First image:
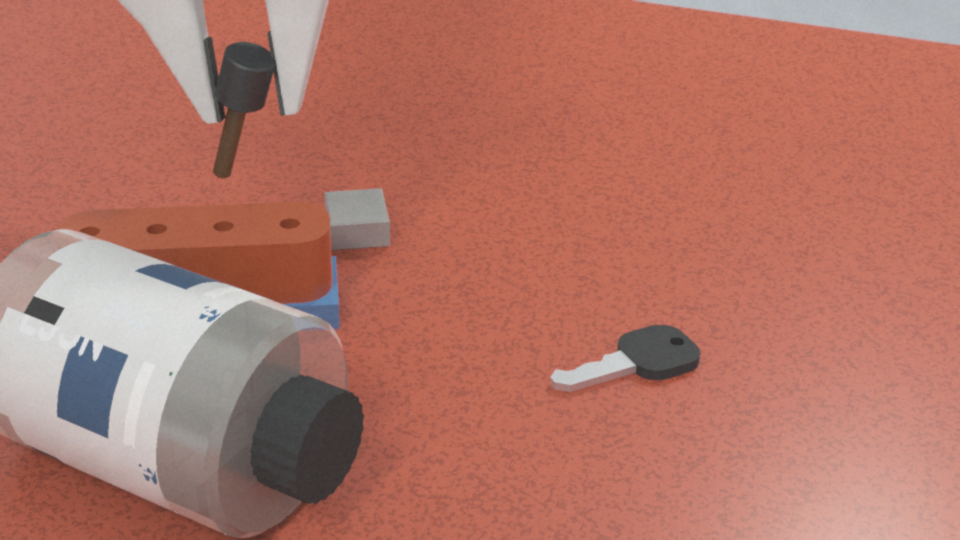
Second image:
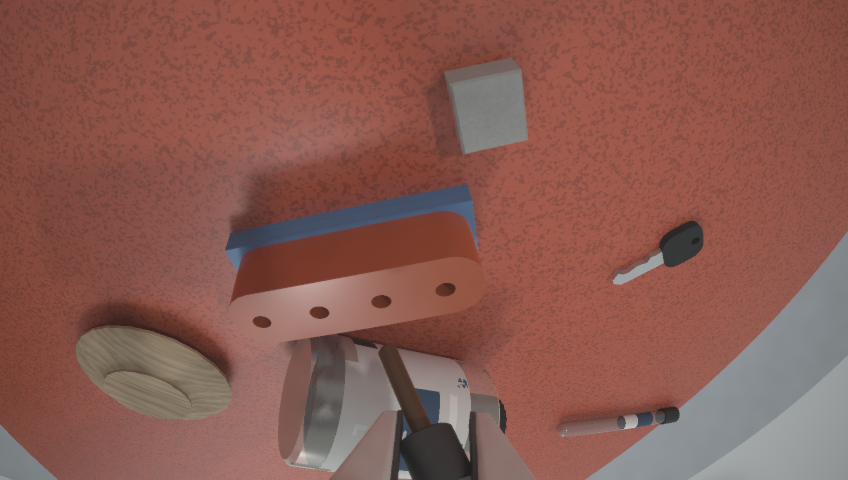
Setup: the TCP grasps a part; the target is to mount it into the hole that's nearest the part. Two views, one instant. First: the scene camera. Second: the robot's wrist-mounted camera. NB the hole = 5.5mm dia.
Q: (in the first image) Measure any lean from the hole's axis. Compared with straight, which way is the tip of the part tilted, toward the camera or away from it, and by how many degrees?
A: Away from the camera, 9°
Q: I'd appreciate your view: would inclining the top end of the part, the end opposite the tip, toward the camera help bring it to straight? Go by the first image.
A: No
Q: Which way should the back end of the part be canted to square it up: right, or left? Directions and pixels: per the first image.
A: It should be canted left.
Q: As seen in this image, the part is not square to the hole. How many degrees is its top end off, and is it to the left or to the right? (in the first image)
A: 15 degrees, to the right
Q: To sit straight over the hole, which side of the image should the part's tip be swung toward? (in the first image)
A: Right
